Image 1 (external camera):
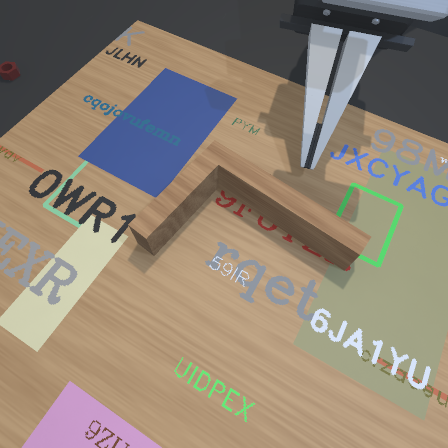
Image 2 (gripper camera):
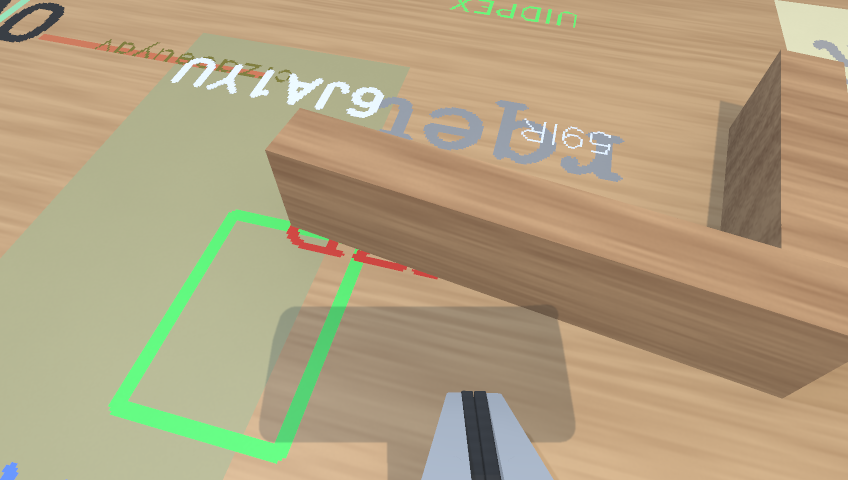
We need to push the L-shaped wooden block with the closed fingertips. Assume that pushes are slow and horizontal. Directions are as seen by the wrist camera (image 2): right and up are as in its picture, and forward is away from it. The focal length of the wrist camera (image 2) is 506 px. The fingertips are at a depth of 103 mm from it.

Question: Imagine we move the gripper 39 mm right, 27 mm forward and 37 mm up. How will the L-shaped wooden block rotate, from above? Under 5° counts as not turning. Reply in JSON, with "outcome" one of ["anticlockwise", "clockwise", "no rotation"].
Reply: {"outcome": "no rotation"}

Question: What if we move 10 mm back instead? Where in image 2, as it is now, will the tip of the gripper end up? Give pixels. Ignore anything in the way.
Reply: [477, 423]

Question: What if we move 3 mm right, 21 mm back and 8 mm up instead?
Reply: [501, 400]
